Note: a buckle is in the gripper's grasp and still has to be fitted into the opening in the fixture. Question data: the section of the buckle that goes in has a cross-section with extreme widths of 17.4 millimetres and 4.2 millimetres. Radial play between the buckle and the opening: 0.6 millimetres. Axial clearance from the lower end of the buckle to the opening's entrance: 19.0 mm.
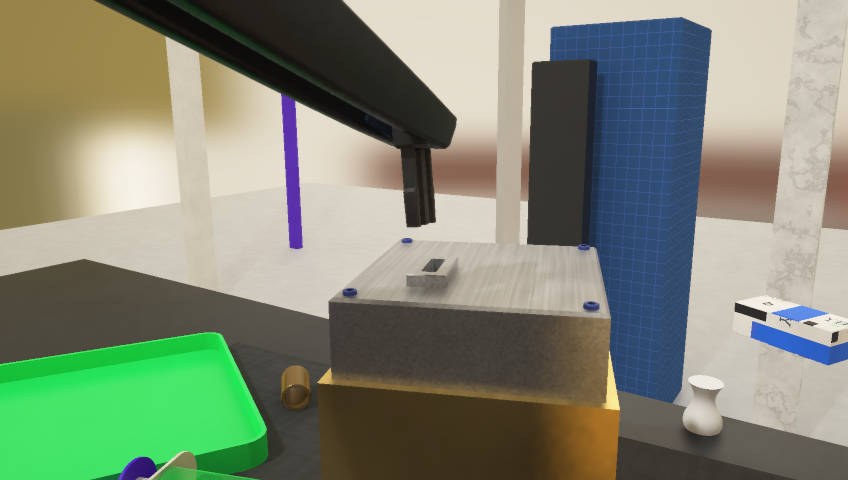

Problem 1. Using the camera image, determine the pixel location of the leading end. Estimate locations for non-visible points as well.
(421, 224)
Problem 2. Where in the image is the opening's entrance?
(433, 265)
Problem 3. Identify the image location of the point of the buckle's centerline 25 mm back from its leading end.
(415, 145)
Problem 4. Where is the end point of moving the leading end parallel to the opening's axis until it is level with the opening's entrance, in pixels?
(422, 282)
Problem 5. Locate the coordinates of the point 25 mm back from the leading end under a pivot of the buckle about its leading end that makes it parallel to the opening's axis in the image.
(421, 145)
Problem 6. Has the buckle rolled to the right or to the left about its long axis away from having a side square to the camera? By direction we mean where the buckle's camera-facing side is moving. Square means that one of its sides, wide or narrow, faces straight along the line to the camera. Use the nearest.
Left
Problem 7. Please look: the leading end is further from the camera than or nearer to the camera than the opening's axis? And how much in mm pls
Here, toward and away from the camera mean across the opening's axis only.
Nearer, 22.0 mm
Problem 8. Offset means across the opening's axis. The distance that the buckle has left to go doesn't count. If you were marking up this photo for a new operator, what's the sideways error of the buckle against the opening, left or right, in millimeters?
Left, 3.9 mm
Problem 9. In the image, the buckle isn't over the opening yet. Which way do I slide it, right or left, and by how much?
Right, 3.9 mm
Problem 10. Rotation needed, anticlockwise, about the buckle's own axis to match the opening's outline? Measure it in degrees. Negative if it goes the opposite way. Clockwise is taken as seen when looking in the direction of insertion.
8
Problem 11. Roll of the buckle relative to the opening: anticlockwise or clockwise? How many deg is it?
Clockwise, 8 degrees
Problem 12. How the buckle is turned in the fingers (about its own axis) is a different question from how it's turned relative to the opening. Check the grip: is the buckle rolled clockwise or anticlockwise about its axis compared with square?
Anticlockwise
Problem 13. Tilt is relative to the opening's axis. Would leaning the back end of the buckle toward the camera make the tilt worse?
No
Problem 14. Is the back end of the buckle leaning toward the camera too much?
No
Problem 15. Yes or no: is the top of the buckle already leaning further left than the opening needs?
yes
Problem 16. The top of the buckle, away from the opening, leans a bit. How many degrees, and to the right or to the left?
4° to the left
